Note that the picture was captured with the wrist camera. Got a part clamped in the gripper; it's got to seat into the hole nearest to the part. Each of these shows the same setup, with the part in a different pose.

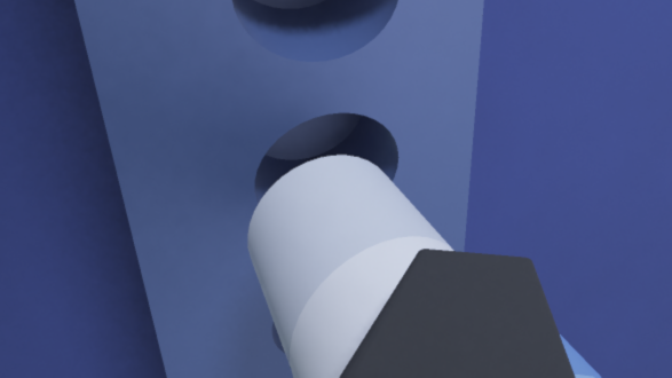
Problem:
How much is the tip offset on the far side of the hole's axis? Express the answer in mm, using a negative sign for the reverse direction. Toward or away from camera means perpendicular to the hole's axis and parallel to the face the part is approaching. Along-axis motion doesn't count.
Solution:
-4
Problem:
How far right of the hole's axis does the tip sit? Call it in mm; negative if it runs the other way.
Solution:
-3
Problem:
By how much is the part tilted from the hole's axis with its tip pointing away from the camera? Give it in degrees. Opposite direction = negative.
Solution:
9
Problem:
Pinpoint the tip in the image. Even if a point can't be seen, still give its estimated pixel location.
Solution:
(324, 219)
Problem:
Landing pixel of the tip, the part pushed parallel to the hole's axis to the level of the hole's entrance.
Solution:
(304, 162)

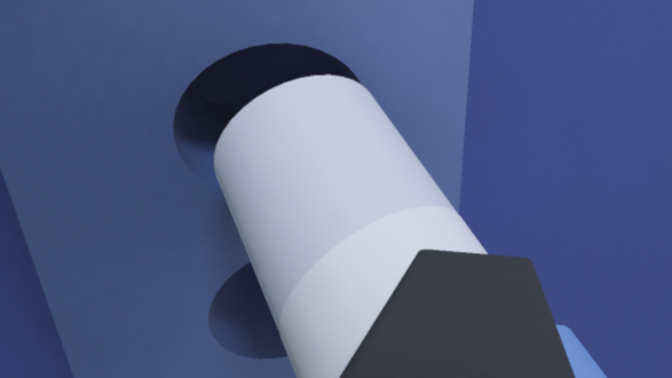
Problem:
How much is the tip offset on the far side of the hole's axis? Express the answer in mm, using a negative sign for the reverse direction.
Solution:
1
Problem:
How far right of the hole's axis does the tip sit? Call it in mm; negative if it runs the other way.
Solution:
2
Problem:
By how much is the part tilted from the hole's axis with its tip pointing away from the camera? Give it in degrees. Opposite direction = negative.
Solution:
-11
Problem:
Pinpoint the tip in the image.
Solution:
(299, 135)
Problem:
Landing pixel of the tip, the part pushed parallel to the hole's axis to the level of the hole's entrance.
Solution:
(296, 124)

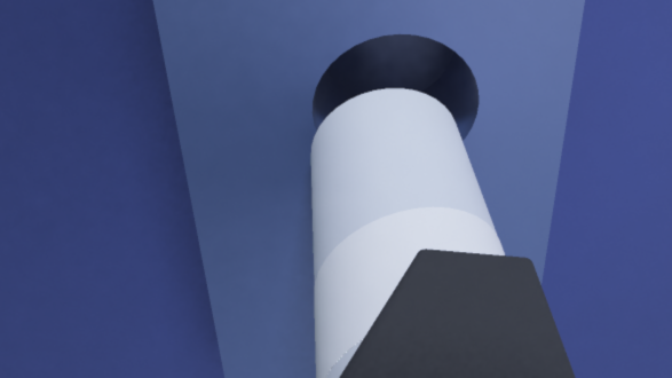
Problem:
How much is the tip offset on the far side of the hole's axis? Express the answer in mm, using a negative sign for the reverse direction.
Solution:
5
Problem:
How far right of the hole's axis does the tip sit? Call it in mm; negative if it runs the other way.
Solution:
-2
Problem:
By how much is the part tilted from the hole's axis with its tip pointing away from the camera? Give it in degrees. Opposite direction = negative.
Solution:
-3
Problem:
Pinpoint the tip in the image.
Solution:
(386, 144)
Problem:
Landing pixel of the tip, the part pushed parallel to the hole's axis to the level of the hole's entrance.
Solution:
(386, 138)

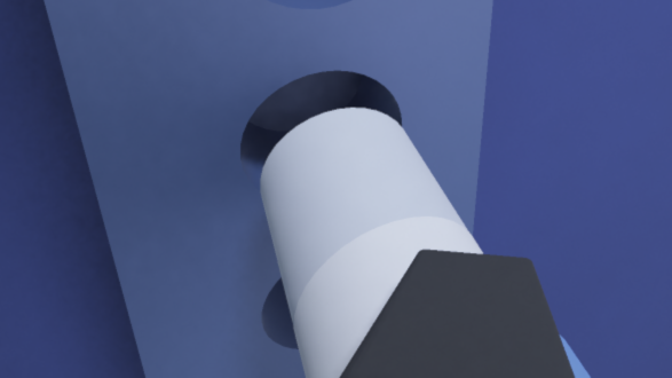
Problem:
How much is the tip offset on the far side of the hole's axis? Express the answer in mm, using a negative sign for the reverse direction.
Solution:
0
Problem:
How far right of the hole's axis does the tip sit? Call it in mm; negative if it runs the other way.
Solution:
0
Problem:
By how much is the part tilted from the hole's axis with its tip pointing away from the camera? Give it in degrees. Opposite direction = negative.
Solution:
0
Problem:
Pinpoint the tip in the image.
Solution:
(338, 167)
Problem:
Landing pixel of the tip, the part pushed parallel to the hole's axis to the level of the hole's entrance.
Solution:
(326, 140)

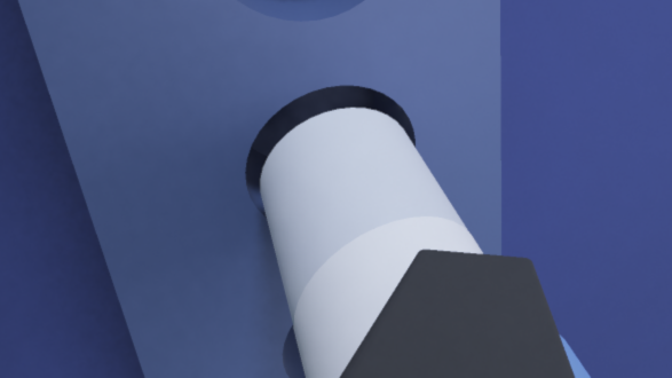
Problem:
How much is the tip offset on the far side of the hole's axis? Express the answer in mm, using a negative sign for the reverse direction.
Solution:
0
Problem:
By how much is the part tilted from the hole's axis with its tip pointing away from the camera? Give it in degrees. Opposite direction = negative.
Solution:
-5
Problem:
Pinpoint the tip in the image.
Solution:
(338, 167)
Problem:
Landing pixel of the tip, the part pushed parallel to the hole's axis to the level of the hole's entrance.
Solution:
(336, 164)

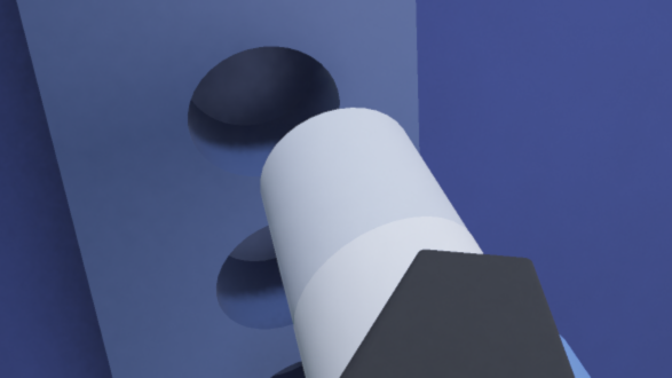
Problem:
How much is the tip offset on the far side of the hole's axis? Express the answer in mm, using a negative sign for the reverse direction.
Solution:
1
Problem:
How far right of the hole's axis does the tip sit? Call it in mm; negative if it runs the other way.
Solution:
5
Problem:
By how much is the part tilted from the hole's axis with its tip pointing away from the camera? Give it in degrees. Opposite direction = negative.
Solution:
-7
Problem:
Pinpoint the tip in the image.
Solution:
(338, 167)
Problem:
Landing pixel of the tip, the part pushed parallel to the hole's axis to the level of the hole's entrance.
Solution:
(305, 105)

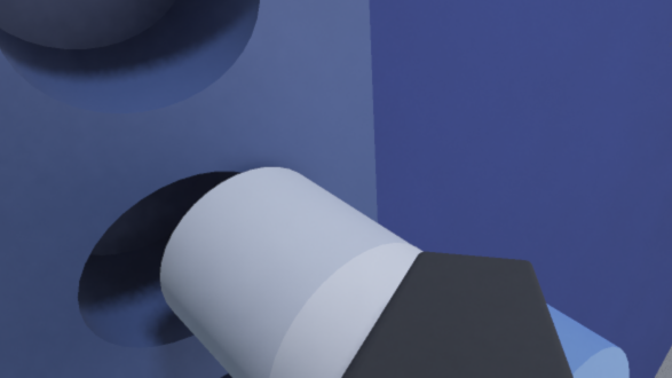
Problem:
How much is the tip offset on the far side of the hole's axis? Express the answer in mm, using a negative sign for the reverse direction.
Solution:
1
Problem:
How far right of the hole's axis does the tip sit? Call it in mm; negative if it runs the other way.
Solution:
5
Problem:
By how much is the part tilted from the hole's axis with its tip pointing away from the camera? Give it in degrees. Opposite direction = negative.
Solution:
2
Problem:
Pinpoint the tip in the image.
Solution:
(244, 240)
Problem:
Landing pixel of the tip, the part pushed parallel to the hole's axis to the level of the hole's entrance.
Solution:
(239, 235)

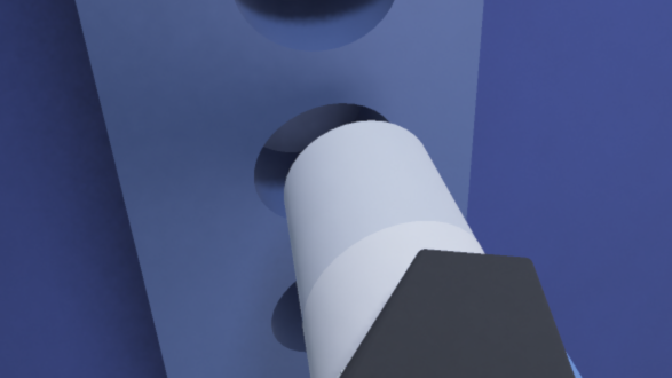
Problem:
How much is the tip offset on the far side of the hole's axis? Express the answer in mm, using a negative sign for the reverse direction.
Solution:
-5
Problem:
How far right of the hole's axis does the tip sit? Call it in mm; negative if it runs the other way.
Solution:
3
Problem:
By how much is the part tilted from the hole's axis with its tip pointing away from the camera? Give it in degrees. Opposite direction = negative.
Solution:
5
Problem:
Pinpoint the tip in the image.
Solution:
(359, 180)
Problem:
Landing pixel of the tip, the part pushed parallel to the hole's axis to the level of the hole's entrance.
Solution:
(336, 131)
